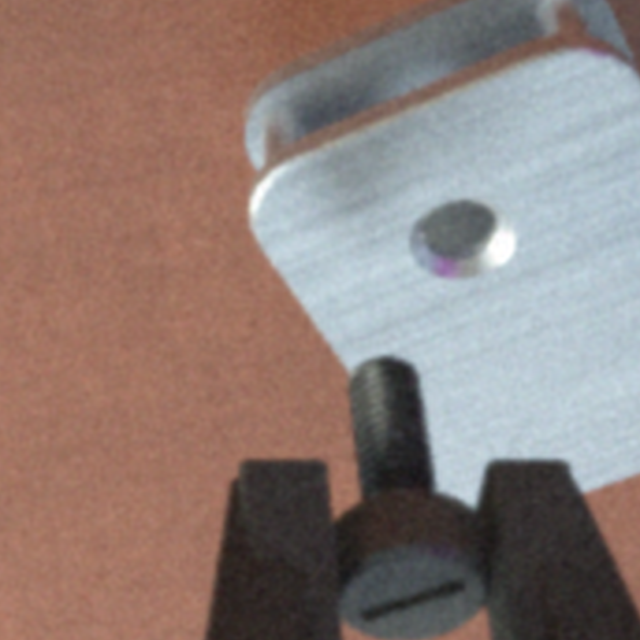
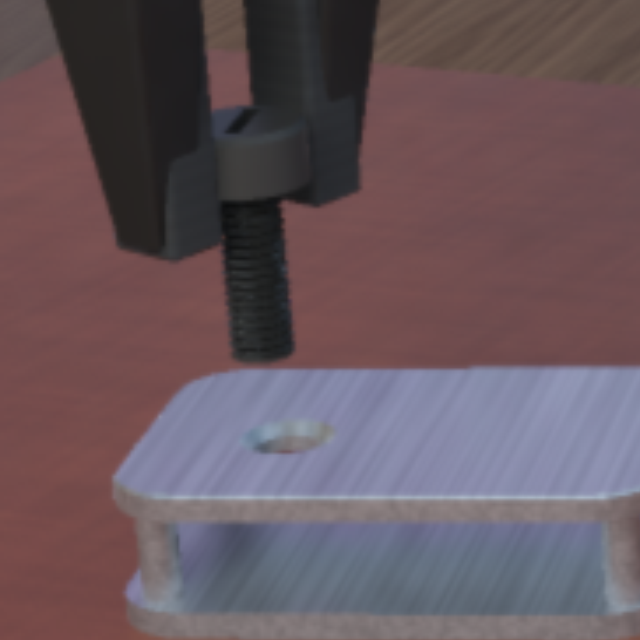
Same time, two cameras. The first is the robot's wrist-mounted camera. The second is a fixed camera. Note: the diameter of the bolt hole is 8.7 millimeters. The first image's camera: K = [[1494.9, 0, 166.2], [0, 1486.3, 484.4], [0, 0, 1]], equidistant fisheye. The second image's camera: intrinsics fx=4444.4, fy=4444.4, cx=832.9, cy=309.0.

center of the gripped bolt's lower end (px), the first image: x=383, y=379
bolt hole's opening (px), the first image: x=462, y=239
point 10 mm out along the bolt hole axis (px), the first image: x=475, y=300
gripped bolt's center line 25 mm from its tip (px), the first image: x=408, y=567
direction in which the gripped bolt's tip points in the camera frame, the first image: [0.00, -0.76, 0.65]
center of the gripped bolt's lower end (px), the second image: x=263, y=354
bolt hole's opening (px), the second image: x=287, y=436
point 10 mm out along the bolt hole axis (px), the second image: x=280, y=360
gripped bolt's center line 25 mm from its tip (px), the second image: x=244, y=153
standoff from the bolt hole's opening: 15.0 mm
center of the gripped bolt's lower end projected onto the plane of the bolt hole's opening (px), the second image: x=274, y=471
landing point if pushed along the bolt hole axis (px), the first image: x=370, y=285

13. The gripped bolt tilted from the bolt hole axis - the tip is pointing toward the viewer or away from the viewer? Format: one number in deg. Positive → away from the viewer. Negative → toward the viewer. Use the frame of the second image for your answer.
0.0

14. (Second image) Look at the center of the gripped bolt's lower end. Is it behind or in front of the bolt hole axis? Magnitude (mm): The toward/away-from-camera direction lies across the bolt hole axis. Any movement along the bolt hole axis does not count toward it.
in front, 11.7 mm

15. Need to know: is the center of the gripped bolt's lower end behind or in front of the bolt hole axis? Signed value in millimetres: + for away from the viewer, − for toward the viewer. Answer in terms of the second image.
-11.7

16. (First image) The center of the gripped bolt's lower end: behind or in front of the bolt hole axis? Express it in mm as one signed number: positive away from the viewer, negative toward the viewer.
4.4

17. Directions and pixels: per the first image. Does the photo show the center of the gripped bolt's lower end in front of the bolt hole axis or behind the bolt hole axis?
behind
